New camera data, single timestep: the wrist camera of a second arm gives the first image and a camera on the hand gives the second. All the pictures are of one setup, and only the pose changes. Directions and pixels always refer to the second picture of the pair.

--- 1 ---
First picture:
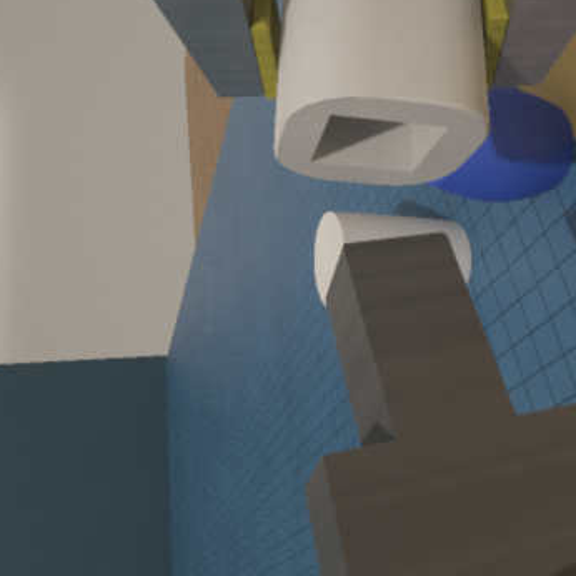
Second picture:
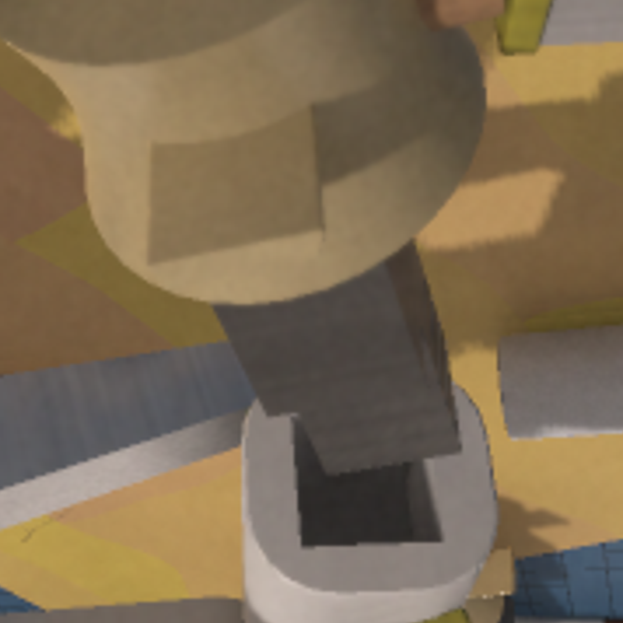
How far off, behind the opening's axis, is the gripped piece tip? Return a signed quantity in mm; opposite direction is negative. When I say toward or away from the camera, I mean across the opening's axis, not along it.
1
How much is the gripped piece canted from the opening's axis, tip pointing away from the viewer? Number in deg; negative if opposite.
-6.8
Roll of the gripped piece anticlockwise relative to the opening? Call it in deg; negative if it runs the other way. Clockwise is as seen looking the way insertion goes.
0.0
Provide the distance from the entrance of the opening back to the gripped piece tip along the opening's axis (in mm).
14 mm

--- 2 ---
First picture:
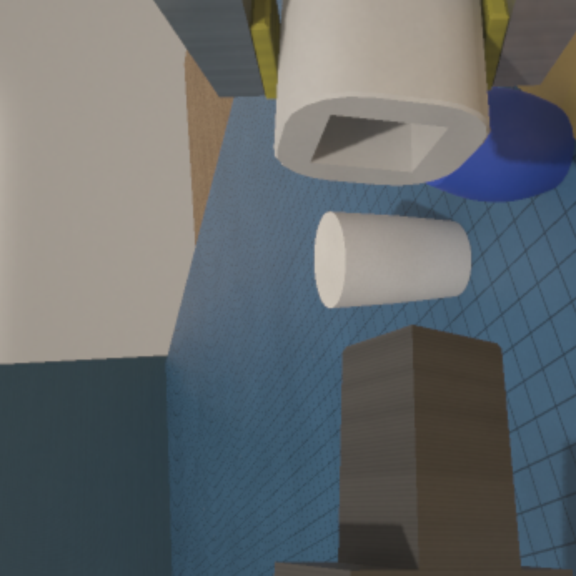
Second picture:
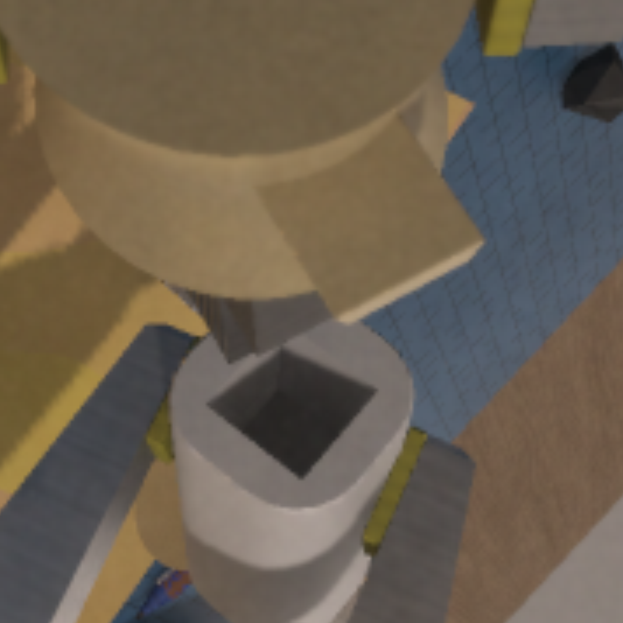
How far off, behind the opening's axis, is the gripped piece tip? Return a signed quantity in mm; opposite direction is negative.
2
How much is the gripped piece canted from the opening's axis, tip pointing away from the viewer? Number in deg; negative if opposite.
5.6
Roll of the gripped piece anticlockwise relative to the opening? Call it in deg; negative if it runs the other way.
-21.8
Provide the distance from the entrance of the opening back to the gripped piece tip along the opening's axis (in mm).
24 mm

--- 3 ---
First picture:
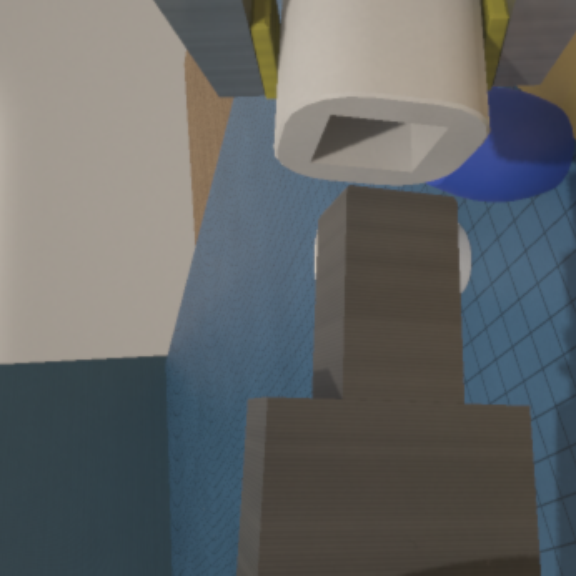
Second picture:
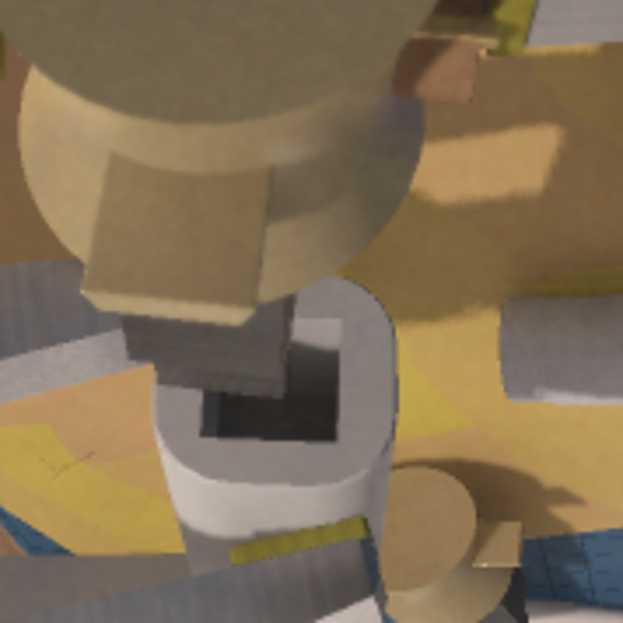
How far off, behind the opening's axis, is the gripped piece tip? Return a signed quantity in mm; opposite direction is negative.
0
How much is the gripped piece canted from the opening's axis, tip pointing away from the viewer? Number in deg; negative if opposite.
0.3
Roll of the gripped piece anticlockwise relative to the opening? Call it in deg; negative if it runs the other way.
-3.9
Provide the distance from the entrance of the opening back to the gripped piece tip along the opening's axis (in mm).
9 mm

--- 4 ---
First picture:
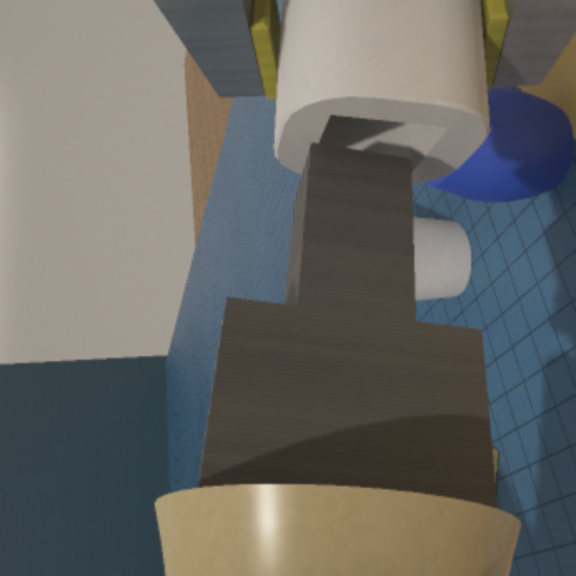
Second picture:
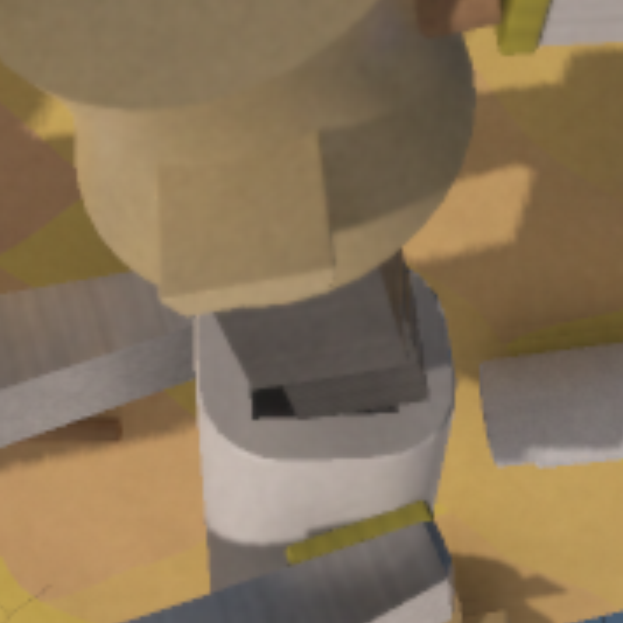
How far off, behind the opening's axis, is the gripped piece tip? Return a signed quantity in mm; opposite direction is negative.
-2
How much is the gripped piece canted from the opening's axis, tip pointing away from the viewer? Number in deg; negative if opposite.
6.3
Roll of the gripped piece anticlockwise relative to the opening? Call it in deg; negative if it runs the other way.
0.0
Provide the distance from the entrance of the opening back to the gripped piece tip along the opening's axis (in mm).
3 mm
